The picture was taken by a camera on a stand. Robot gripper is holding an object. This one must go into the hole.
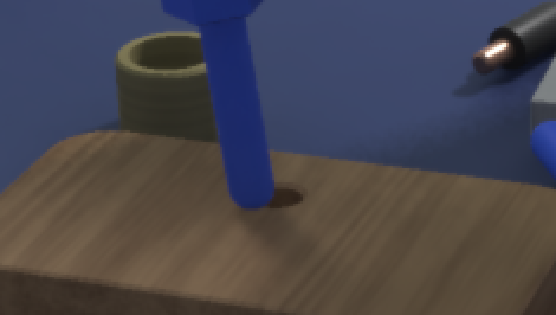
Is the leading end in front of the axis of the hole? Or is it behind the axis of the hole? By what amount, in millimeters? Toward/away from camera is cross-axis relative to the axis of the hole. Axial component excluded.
In front, 5 mm
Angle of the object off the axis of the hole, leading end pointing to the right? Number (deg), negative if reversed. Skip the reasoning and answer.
6
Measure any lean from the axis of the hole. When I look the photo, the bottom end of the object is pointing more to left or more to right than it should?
right
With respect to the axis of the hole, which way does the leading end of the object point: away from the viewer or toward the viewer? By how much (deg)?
Away, 2°
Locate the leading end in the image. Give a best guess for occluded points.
[255, 206]
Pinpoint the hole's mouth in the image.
[278, 194]
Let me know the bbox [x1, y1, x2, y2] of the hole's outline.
[253, 183, 303, 205]
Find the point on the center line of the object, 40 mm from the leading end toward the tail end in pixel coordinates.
[220, 15]
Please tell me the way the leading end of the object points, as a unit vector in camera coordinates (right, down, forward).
[0.14, 0.91, 0.39]
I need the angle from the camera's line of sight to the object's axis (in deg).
62°
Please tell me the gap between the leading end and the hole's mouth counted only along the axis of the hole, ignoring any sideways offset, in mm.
0 mm
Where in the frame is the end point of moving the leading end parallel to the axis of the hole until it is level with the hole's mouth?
[255, 207]
